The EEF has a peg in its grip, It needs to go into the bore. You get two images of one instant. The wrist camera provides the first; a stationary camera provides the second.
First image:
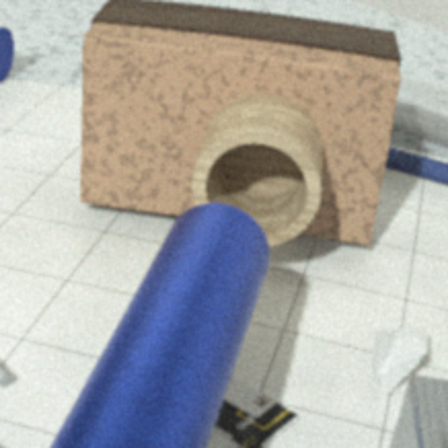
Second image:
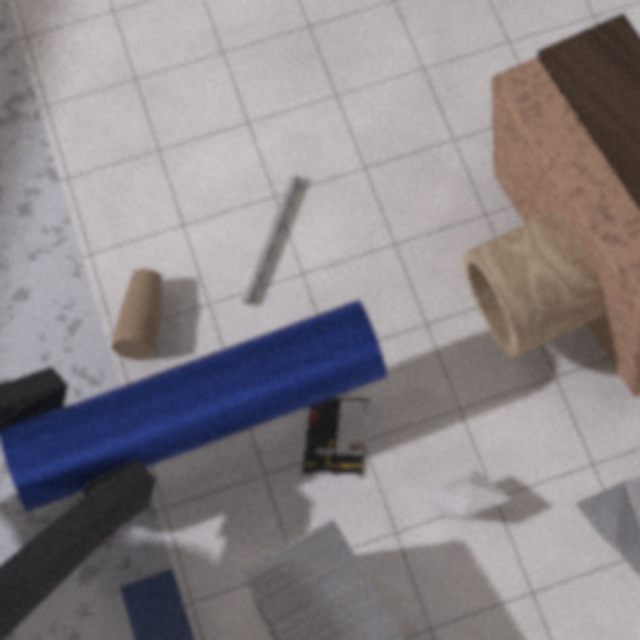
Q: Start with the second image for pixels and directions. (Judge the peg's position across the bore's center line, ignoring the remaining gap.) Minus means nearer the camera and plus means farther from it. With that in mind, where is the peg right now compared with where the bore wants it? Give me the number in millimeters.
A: +3.3 mm

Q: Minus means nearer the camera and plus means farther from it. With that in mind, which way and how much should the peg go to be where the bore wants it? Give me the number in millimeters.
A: -3.3 mm

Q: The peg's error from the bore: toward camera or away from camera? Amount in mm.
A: Away from camera, 3.3 mm.

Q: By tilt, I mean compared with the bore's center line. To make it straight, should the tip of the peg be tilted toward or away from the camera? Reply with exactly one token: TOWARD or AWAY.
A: AWAY

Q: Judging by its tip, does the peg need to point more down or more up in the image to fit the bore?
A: up

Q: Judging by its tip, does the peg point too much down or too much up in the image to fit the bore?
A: down

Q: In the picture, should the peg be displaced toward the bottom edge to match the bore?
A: Yes

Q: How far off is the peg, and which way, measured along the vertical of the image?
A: 6.7 mm toward the top
